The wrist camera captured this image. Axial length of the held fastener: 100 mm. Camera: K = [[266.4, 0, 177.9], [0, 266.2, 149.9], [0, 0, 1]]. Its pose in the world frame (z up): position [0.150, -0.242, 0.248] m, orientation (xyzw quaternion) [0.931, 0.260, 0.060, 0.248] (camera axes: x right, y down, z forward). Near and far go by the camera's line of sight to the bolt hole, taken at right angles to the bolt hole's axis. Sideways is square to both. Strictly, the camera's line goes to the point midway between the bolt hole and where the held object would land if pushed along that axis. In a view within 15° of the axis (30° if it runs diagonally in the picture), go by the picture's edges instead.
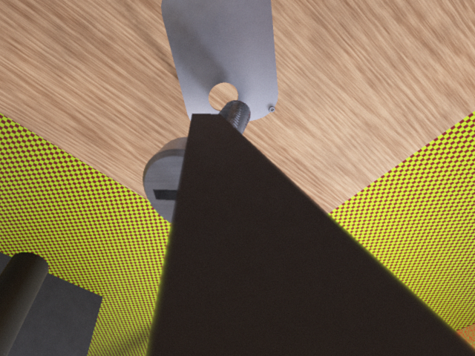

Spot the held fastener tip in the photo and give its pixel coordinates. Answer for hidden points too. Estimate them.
(236, 113)
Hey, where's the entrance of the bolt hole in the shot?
(223, 97)
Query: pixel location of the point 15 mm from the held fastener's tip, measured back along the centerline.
(232, 120)
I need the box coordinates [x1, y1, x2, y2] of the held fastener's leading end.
[223, 100, 250, 125]
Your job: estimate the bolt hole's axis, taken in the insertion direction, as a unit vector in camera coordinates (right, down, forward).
[0.02, -0.49, 0.87]
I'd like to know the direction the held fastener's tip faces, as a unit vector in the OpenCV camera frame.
[0.39, -0.43, 0.82]
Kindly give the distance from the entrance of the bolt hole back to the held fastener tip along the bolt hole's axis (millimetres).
9 mm
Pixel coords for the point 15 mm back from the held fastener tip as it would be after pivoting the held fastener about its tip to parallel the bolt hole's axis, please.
(240, 122)
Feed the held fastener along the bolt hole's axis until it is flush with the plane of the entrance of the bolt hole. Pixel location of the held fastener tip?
(234, 108)
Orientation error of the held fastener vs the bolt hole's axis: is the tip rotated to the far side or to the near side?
Far side
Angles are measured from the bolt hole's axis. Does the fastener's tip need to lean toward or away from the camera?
It needs to lean toward the camera.
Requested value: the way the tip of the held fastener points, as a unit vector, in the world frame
[0.33, 0.17, -0.93]
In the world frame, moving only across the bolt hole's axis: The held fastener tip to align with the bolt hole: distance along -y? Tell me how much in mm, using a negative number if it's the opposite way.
-3
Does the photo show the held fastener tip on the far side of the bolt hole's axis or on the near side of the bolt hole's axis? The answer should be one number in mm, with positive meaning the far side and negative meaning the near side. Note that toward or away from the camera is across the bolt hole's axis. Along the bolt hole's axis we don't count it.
+11
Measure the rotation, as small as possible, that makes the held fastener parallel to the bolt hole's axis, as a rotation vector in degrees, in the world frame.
[-10, 19, 0]
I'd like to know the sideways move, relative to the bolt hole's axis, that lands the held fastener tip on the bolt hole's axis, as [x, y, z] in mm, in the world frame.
[-11.7, 2.6, 0.0]
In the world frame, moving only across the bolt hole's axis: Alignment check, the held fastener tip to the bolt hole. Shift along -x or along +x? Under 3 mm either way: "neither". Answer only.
-x
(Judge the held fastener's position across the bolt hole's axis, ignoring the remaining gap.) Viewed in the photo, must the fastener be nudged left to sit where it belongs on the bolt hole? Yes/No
Yes
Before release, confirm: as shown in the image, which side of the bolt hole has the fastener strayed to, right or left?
Right
